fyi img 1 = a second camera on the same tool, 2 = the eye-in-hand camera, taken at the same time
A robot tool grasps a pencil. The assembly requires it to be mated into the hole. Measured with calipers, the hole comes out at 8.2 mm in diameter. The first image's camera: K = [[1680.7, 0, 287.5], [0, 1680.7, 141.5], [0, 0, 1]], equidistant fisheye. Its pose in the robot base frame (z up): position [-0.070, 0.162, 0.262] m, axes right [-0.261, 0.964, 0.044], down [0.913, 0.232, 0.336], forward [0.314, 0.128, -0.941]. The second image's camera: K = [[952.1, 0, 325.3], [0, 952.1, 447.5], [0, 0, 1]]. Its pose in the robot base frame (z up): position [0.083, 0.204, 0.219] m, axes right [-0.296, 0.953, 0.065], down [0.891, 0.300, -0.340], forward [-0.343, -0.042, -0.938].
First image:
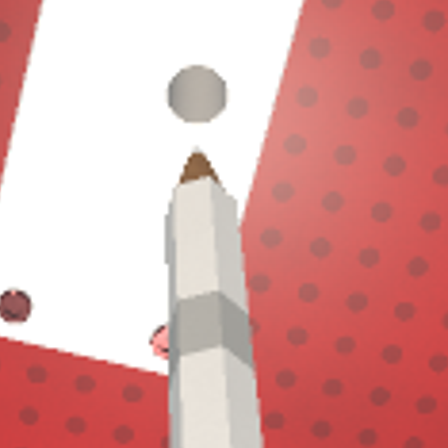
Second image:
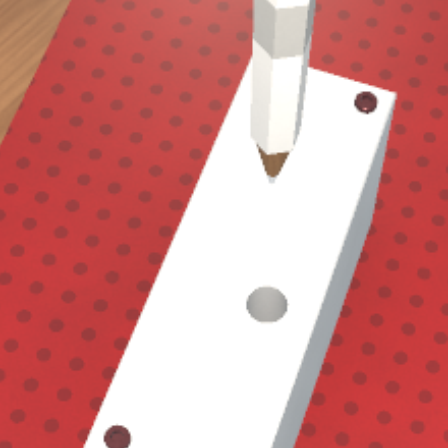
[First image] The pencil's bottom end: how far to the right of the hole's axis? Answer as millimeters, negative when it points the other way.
0
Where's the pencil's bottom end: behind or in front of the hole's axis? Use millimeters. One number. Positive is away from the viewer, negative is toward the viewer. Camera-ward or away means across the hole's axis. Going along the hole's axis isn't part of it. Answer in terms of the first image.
-5
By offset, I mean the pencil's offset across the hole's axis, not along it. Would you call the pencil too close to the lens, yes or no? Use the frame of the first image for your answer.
Yes
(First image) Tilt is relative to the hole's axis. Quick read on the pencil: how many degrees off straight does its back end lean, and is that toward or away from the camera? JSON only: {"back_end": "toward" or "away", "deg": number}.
{"back_end": "away", "deg": 6}
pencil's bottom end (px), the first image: [196, 147]
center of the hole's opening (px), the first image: [197, 94]
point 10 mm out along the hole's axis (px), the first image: [196, 119]
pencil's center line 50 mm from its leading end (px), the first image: [213, 403]
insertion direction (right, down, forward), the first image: [-0.04, -0.34, 0.94]
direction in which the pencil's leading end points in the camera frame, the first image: [-0.08, -0.44, 0.90]
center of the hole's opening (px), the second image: [267, 304]
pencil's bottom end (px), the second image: [271, 181]
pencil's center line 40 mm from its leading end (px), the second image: [283, 20]
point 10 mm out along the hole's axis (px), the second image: [267, 278]
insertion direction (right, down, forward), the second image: [-0.07, 0.34, 0.94]
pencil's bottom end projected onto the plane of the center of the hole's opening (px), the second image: [269, 283]
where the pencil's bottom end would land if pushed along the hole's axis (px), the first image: [198, 59]
